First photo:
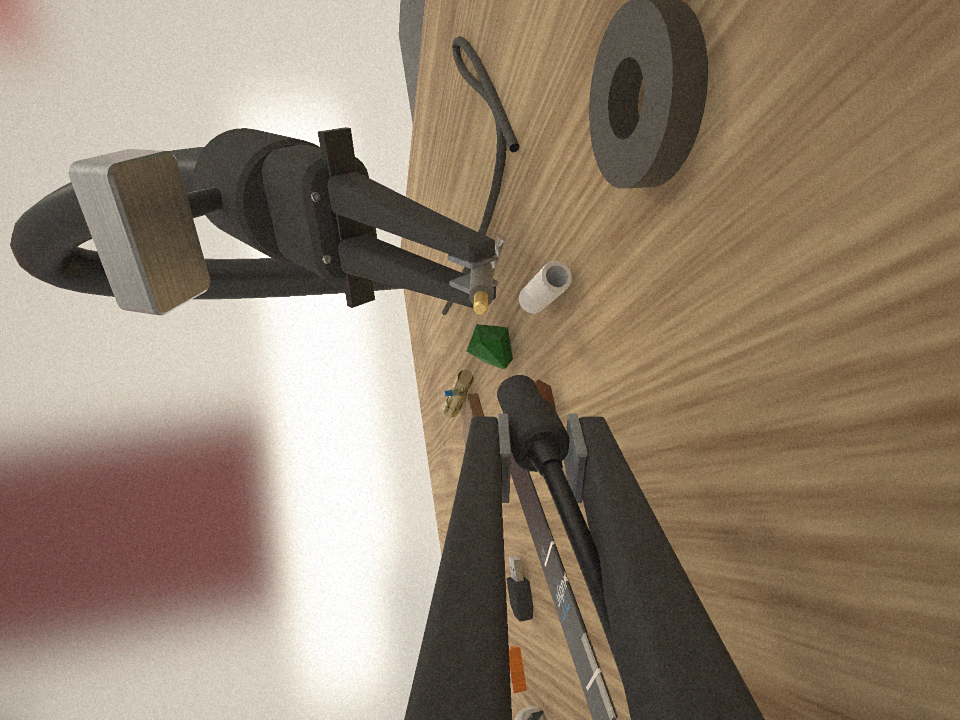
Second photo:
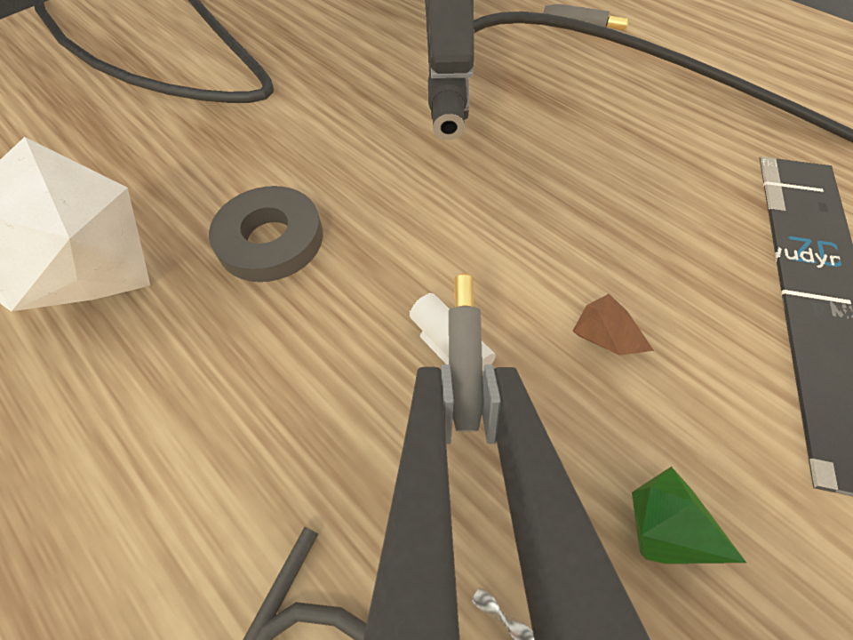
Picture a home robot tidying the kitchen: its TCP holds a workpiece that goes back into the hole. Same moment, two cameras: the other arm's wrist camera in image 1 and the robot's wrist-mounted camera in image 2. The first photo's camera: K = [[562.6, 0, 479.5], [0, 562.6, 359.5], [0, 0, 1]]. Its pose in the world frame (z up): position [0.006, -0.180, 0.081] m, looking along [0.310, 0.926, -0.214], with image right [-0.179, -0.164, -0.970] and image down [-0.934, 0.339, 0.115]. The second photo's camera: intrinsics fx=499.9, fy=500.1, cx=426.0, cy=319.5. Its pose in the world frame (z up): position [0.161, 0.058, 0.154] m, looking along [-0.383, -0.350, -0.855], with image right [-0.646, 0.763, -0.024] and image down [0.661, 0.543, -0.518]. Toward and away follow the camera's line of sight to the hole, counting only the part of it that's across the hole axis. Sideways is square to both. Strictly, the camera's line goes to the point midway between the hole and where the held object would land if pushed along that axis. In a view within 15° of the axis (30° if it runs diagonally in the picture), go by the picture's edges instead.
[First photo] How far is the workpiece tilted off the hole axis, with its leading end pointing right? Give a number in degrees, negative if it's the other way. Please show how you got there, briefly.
Leading end at (480, 308)
30 mm back along its center line: (481, 277)
If it were straight, that would be at (467, 278)
The difference has a component of 13.9 px right
At about 2.4 px/mm, that's 13.9 / 2.4 = 5.8 mm
Its back end leans asin(5.8 / 30) = 11° that way, so its leading end points left
Final answer: -11

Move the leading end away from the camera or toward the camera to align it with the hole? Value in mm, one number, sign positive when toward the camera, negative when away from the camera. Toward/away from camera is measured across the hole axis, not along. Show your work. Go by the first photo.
The first photo: leading end at (480, 308), hole at (516, 392)
The second photo: leading end at (463, 275), hole at (448, 127)
Let g be the gap along the axis, d the offset away from the first photo's camera, and s the offset to the right in the first photo
s ≈ 0.5 mm
In the first photo it looks 33.7 mm out along the axis: 0.59 g - 0.81 d = 33.7
In the second photo it looks 41.3 mm out along the axis: 0.66 g + 0.32 d + 0.68 s = 41.3
Solving: g = 60.8 mm, d = 2.7 mm
Final answer: 2.7
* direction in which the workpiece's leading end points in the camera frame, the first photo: [-0.02, 0.51, -0.86]
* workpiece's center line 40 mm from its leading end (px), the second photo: (466, 411)
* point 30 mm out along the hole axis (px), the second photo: (451, 192)
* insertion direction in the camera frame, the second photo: [-0.01, -0.88, 0.47]
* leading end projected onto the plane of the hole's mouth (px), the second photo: (455, 130)
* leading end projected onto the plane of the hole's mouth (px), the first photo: (521, 399)

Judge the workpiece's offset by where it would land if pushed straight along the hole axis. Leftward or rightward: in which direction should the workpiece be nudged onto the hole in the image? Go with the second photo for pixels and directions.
Leftward

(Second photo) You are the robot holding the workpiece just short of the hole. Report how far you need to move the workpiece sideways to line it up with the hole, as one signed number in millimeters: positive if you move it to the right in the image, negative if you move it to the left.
-2.4 mm
